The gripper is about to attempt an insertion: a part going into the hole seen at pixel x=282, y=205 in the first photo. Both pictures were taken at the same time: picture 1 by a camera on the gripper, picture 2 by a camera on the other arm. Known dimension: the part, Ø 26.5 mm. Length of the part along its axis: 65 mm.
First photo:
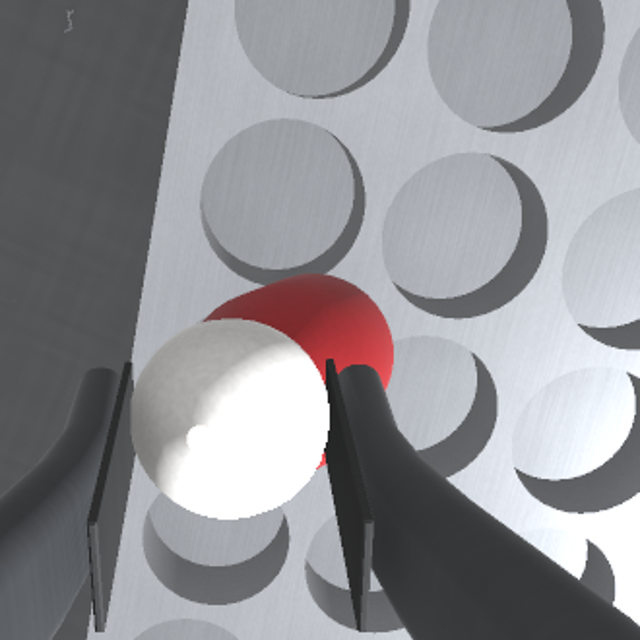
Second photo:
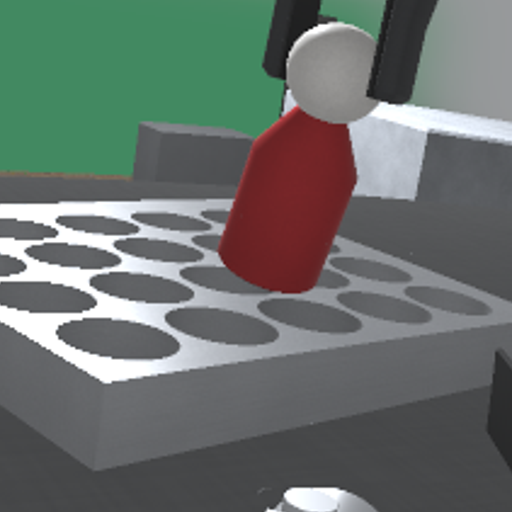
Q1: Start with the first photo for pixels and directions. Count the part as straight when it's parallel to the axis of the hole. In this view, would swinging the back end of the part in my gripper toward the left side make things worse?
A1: Yes
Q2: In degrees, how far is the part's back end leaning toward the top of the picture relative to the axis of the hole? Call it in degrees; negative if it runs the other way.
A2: +5
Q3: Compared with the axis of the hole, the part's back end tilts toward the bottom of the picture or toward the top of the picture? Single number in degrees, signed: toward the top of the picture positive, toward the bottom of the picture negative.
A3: +5
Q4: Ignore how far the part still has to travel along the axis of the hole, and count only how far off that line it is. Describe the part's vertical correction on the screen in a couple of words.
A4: Move it up
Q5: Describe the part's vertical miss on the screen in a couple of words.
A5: Too far down
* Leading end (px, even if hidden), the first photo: (312, 354)
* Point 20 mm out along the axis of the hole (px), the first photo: (288, 221)
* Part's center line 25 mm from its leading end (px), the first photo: (280, 379)
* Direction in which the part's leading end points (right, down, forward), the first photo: [0.30, -0.24, 0.92]
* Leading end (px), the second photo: (267, 265)
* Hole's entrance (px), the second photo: (221, 325)
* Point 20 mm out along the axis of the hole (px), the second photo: (235, 243)
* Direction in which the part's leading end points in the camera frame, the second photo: [-0.24, 0.75, 0.62]
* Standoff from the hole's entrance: 11.0 mm
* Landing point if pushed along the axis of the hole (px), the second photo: (260, 306)
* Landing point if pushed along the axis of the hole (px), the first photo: (308, 339)
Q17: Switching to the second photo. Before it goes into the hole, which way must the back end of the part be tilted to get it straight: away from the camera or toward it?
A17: The back end must be tilted 13° away from the camera.
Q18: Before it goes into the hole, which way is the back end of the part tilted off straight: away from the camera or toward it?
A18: The back end is tilted 13° toward the camera.
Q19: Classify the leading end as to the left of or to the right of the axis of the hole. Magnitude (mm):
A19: Right, 8.5 mm
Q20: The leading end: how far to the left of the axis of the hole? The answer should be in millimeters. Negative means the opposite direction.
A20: -8.5
